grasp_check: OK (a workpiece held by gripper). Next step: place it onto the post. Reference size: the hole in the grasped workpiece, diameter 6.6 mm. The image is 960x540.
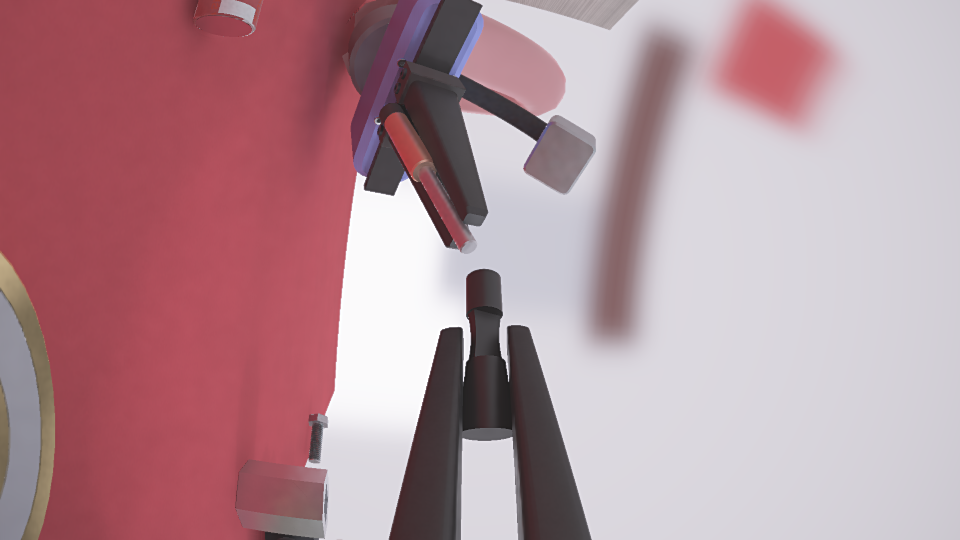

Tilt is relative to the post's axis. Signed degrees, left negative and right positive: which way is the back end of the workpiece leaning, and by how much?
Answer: -23°
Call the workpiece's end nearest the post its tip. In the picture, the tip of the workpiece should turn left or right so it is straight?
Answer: left
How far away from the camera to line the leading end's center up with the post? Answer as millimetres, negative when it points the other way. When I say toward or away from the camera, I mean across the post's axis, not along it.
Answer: -0.8
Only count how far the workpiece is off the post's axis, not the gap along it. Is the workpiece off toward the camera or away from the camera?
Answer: away from the camera
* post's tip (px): (469, 248)
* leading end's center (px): (483, 278)
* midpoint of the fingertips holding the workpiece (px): (484, 334)
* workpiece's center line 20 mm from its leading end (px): (485, 338)
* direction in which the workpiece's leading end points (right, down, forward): [-0.01, -0.81, 0.59]
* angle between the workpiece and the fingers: 18 degrees
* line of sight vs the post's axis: 54 degrees
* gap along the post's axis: 11.7 mm
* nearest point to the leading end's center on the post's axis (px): (485, 275)
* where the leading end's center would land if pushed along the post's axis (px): (467, 250)
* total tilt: 24 degrees
